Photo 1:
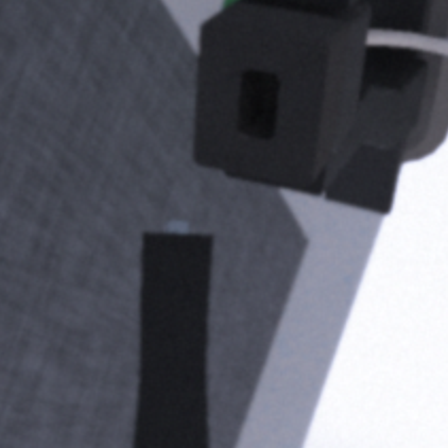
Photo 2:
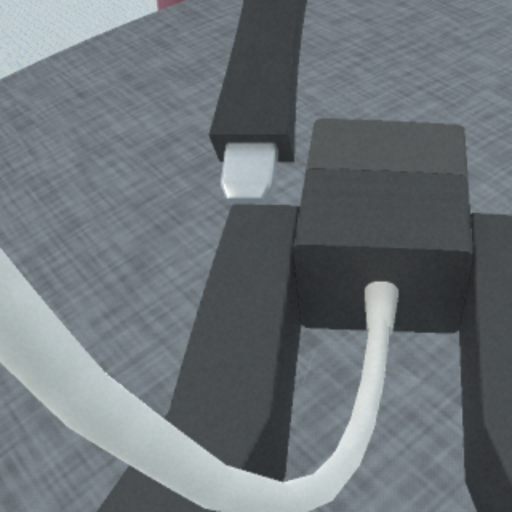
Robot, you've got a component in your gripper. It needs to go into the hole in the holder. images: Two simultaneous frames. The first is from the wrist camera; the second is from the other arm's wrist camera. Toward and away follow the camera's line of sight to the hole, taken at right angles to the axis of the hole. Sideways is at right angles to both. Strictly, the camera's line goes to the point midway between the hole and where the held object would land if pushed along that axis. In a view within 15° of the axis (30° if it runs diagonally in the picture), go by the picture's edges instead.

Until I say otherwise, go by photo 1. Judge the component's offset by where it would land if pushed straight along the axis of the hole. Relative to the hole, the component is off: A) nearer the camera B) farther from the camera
B
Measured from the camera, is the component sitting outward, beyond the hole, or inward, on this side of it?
Outward
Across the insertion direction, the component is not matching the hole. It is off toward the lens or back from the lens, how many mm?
Back from the lens, 24 mm.
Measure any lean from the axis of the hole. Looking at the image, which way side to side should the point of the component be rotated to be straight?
Right
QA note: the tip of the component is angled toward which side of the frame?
Left
